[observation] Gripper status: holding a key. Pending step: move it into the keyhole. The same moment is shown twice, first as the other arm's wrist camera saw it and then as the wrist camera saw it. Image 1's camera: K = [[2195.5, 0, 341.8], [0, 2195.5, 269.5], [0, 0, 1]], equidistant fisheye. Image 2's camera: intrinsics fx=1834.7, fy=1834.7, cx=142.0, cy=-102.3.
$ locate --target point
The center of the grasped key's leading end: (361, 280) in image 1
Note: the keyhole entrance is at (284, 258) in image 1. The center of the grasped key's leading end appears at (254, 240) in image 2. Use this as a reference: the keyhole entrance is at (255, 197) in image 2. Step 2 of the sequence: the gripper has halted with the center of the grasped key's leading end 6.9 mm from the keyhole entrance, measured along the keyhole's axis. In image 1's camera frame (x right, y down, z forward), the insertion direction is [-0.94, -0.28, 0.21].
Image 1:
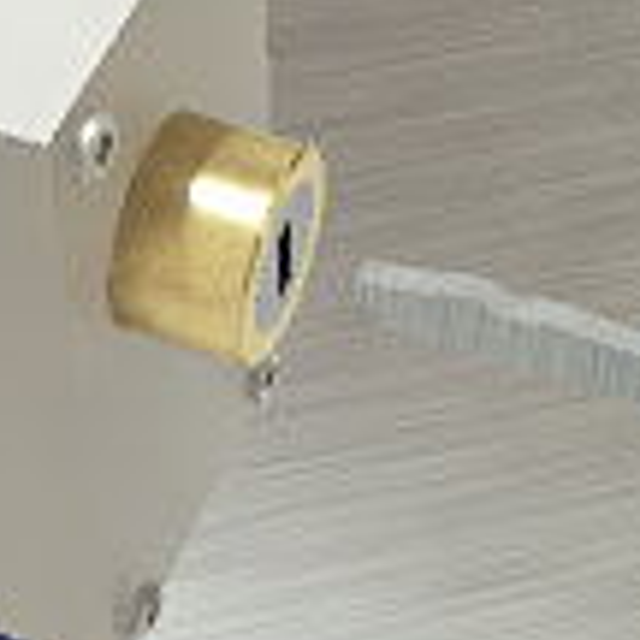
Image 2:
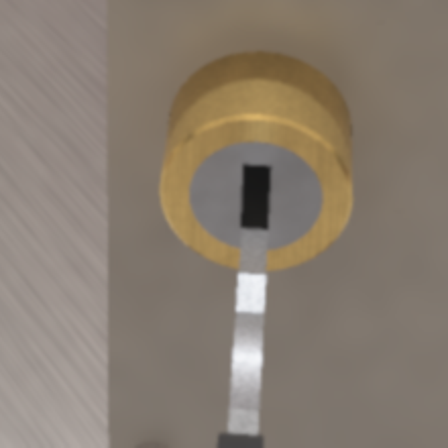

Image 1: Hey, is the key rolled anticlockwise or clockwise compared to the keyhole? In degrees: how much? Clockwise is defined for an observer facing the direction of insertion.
0°

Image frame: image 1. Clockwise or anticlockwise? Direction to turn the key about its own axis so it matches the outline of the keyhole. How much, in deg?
0°
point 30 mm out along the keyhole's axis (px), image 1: (620, 358)
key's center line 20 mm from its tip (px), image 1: (585, 347)
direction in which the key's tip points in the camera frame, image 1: [-0.94, -0.28, 0.21]
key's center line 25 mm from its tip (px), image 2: (244, 419)
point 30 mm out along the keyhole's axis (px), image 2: (243, 402)
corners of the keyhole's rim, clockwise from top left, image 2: (242, 163), (271, 165), (268, 229), (240, 227)
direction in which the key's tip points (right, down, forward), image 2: [0.09, -0.46, 0.88]
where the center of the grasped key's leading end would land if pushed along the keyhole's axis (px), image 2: (257, 198)
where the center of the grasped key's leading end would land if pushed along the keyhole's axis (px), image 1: (285, 258)
